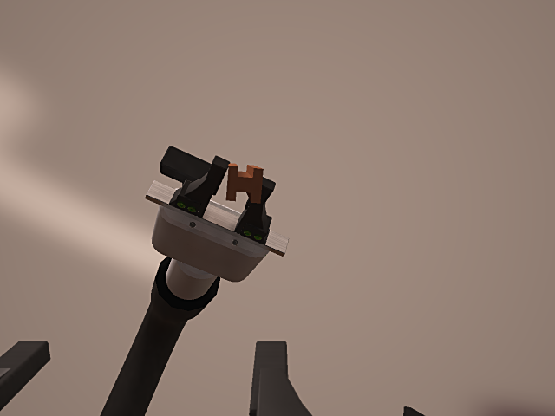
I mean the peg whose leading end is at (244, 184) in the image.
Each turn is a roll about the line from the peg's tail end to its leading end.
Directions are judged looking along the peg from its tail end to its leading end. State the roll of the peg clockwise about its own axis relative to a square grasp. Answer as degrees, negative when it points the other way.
+19
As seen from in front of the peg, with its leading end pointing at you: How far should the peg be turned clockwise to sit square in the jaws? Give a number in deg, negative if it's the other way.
+19
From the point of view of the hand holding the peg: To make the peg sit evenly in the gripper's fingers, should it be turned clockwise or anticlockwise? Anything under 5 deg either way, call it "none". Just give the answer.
anticlockwise
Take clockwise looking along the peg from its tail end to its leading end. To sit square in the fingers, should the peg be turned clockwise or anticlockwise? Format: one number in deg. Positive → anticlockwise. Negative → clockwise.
+19
